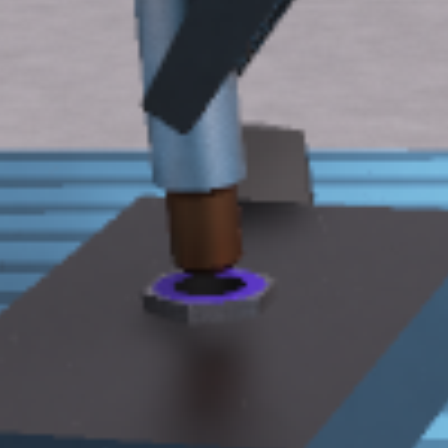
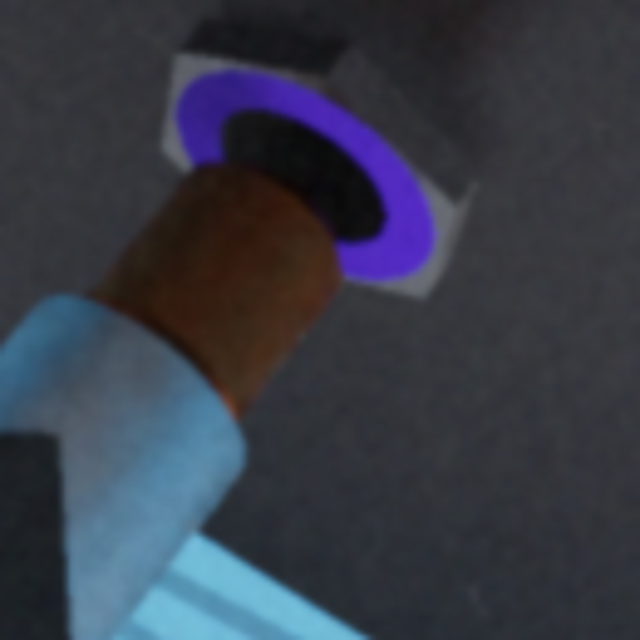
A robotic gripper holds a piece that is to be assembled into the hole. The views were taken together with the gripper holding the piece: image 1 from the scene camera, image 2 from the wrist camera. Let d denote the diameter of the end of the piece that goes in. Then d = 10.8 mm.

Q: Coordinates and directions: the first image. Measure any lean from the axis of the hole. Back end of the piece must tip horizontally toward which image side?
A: Right
